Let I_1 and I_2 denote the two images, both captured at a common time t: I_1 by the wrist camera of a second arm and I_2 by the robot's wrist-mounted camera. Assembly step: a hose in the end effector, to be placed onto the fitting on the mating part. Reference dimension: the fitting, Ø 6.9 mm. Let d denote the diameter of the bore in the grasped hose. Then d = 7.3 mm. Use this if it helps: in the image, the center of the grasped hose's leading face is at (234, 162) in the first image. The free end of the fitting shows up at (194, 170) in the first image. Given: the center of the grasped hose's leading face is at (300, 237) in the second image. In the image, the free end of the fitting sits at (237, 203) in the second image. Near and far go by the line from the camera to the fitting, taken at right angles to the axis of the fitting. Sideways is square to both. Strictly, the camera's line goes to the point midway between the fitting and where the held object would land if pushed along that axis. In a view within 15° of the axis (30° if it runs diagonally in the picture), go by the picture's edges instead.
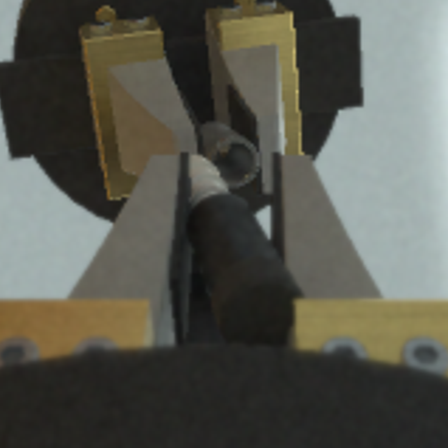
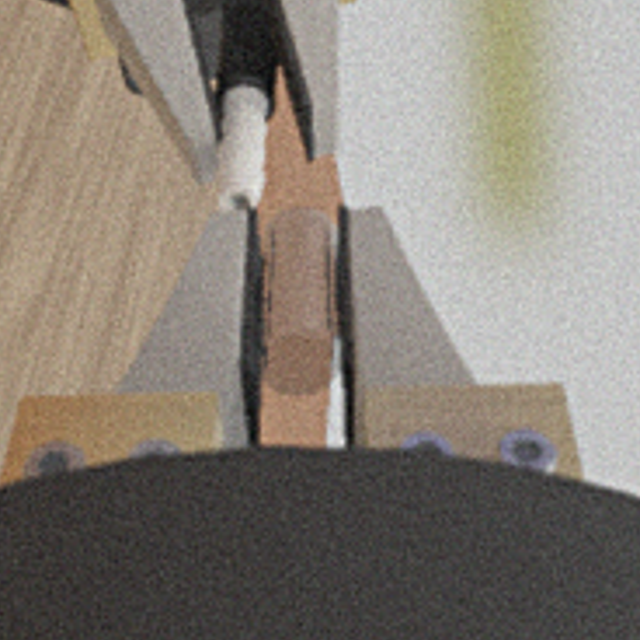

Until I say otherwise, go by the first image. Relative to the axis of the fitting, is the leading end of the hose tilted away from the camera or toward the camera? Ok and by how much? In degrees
Toward, 9°
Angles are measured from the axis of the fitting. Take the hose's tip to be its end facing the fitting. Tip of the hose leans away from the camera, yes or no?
No
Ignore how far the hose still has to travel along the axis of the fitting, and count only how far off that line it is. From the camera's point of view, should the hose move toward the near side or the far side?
Toward the near side.
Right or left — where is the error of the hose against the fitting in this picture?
Right
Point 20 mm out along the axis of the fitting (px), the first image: (178, 136)
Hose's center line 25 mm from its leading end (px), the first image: (213, 144)
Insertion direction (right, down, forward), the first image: [0.22, 0.32, -0.92]
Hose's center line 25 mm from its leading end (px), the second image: (298, 360)
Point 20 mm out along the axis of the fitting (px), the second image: (230, 305)
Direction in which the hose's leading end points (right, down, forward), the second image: [-0.01, -0.53, 0.85]
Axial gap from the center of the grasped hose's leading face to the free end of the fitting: 0.0121 m
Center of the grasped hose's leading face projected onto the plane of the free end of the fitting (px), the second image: (300, 178)
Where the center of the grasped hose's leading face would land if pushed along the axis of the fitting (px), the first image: (248, 184)
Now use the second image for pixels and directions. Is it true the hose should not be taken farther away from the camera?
No
